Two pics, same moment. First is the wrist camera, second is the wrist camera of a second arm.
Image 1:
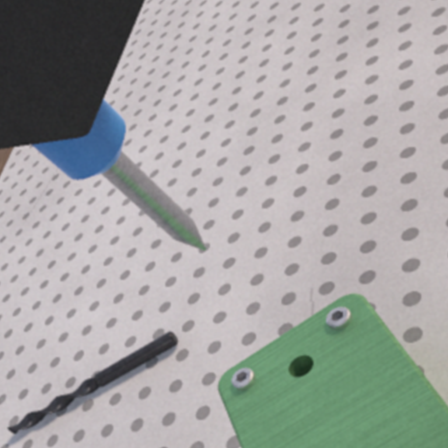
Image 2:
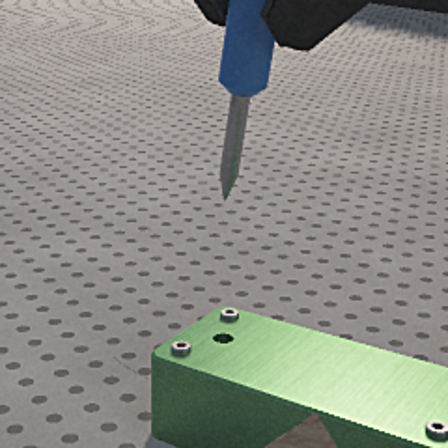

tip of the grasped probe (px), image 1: [204, 249]
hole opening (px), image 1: [300, 366]
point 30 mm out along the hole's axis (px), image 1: [207, 252]
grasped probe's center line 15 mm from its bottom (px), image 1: [146, 194]
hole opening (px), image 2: [223, 338]
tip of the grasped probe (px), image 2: [224, 199]
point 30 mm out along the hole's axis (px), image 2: [224, 203]
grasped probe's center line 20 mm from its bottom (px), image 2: [238, 111]
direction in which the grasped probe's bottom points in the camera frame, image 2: [-0.12, 0.93, 0.34]
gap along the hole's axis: 30.9 mm
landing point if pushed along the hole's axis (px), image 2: [223, 338]
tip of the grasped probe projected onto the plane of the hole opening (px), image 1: [301, 366]

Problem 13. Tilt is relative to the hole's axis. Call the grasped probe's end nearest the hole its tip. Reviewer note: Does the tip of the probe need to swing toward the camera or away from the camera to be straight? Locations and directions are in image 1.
The tip needs to swing 11° toward the camera.

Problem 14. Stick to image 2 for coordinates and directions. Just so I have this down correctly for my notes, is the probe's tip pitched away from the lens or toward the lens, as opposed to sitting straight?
Away

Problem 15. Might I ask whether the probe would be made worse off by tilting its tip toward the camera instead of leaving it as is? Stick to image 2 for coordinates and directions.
No
